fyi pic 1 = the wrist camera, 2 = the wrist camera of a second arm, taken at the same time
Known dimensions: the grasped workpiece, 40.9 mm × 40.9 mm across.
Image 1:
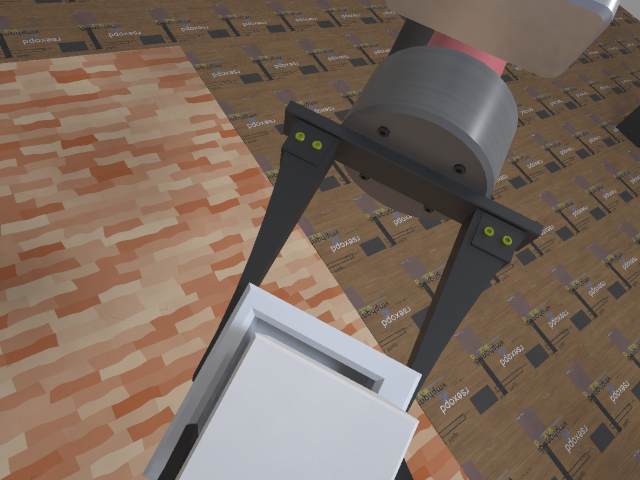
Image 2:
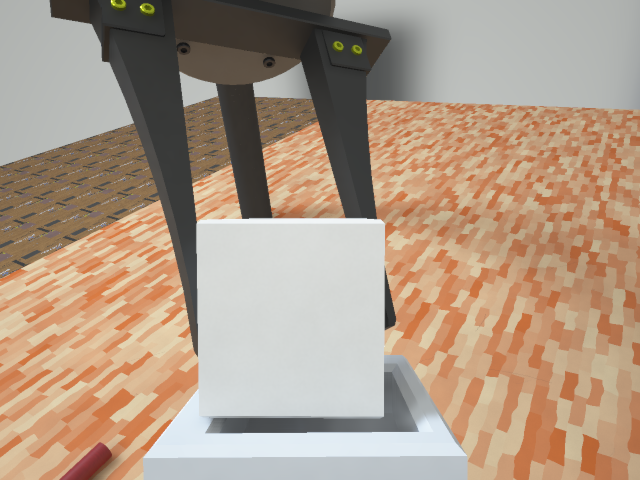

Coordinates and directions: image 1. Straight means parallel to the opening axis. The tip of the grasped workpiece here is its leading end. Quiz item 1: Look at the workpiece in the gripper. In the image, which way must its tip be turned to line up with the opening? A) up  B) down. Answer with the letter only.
A

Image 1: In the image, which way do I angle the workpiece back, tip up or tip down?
Tip up

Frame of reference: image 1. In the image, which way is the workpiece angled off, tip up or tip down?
Tip down

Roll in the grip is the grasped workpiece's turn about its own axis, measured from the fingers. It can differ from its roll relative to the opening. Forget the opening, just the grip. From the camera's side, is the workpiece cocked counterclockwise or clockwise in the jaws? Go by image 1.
clockwise

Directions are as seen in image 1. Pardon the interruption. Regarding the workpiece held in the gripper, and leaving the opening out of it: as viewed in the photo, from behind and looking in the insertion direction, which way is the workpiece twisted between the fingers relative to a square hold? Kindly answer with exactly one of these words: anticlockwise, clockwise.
clockwise

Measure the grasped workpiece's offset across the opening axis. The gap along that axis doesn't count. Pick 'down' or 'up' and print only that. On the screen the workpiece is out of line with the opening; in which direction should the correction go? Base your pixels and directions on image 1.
up

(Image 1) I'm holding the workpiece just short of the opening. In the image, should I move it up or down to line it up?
up

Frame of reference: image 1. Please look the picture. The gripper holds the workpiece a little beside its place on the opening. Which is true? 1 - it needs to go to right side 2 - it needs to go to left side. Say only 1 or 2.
2

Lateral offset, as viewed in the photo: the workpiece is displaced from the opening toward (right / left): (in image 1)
Right

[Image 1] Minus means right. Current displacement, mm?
-4.7 mm
